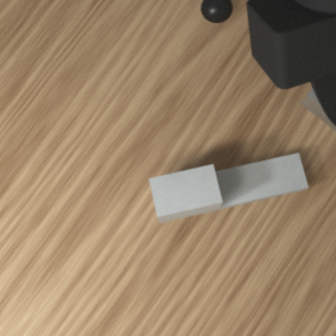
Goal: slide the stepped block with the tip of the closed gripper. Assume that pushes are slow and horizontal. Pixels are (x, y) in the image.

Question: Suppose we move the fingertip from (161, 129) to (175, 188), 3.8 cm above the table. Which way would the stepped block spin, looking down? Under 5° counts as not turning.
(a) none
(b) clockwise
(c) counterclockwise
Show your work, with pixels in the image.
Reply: In the image, it goes mostly down.
The center of mass is at (208, 190).
The push's line passes left of the center of mass.
Pushing down, left of the center of mass, turns it counterclockwise.
Answer: c
